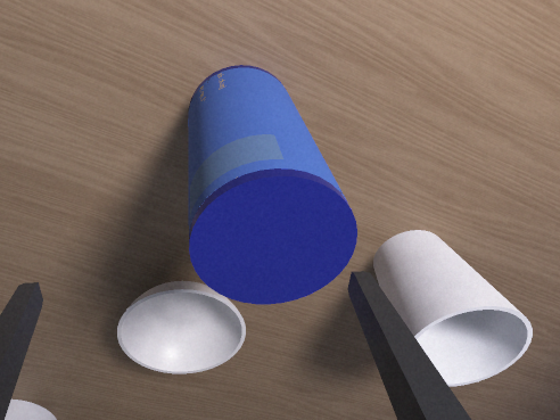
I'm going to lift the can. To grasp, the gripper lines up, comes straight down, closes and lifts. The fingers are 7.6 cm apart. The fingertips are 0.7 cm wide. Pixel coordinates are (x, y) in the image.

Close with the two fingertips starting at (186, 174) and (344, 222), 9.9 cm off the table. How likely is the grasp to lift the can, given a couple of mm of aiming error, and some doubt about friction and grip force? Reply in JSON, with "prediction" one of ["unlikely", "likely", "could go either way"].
{"prediction": "likely"}
